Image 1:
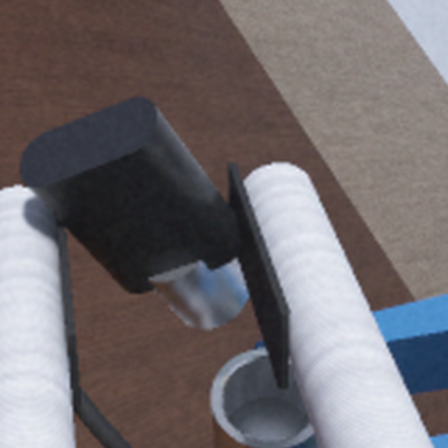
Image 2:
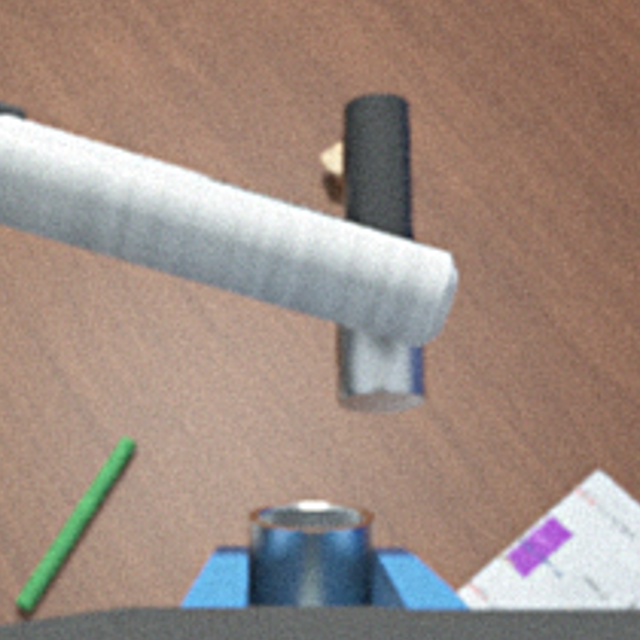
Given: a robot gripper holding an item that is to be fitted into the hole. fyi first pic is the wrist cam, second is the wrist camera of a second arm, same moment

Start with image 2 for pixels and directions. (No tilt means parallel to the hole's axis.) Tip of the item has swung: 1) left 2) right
2

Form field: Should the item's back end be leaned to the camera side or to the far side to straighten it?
The back end should be leaned 22° to the camera side.

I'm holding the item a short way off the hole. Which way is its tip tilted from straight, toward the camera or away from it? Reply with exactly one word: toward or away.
toward

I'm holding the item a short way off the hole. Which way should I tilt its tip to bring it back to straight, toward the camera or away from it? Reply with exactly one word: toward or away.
away

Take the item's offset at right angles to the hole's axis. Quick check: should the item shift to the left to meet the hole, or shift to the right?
It should shift to the left.

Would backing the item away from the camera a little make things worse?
Yes

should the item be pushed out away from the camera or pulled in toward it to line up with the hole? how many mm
pulled in toward the camera, 7.2 mm
